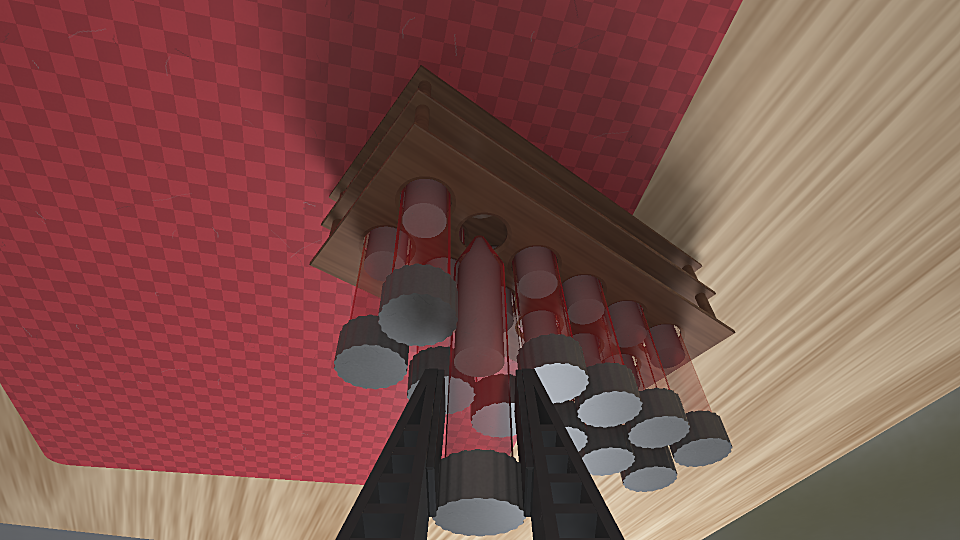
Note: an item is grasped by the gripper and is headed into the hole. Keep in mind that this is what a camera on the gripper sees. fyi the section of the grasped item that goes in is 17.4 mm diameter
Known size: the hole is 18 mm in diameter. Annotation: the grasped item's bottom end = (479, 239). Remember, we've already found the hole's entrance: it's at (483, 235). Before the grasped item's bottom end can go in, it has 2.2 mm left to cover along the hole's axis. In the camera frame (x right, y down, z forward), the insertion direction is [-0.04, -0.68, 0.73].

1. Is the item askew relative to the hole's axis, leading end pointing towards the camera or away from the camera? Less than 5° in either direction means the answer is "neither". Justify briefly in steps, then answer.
If it were straight, the item would be seen about 40° from end-on
It's seen about 40° from end-on
Its tail end leans 40 - 40 = 0°
Answer: neither
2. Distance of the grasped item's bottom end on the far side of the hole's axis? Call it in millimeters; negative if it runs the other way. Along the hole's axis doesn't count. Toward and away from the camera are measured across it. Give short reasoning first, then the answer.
Leading end at (479, 239), hole at (483, 235)
Gap along the axis ≈ 2.2 mm
Pushed straight in, it lands at (479, 236)
Its miss has a component of 0.1 px away from the camera
Scale that way ≈ 2.11 px/mm
Offset = 0.1 / 2.11 = 0.0 mm
Answer: 0.0
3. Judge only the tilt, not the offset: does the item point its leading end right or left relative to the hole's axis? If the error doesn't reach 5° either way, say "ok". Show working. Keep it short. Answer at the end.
Leading end at (479, 239)
50 mm back along its center line: (479, 348)
If it were straight, that would be at (485, 346)
The difference has a component of 6.2 px left
At about 3.35 px/mm, that's 6.2 / 3.35 = 1.9 mm
Its tail end leans asin(1.9 / 50) = 2° that way, so its leading end points right
Answer: ok
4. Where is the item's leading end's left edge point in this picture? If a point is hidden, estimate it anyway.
(473, 240)
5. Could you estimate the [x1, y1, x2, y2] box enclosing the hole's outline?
[458, 216, 507, 254]
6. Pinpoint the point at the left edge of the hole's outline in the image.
(458, 237)
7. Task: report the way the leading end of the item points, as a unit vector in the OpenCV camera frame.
[0.00, -0.69, 0.73]
